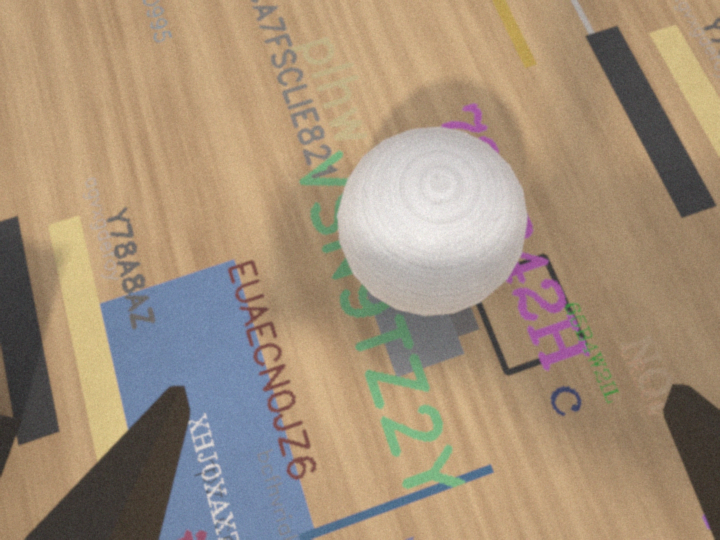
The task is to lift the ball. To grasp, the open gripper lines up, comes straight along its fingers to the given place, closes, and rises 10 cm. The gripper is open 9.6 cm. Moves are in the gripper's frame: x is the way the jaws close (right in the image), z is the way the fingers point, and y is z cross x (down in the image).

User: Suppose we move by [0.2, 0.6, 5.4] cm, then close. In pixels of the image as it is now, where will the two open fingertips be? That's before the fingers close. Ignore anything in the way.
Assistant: [245, 271] and [589, 268]

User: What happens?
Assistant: It slips out as the fingers close.

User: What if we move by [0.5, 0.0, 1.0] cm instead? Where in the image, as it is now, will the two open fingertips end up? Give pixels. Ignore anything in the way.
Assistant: [223, 362] and [672, 361]

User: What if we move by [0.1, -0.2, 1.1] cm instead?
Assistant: [206, 355] and [655, 353]

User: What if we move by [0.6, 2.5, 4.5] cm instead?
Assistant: [261, 346] and [600, 345]
